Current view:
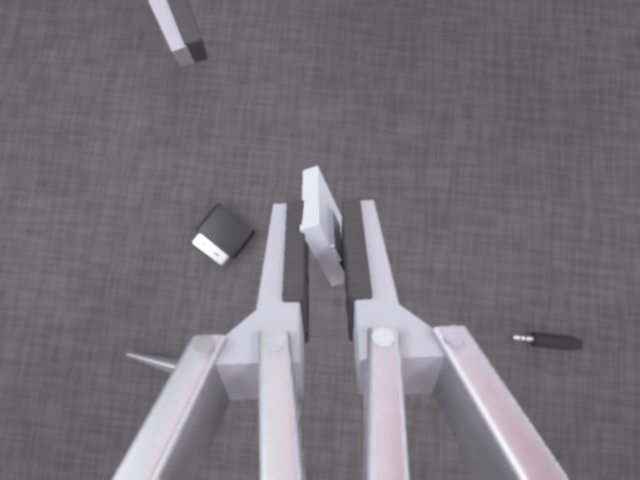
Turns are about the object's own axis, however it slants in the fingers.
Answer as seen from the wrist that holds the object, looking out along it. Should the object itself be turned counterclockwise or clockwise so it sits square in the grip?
clockwise
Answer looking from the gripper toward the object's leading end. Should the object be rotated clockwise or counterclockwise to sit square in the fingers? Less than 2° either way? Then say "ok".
clockwise
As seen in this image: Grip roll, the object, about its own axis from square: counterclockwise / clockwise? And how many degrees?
counterclockwise, 19°
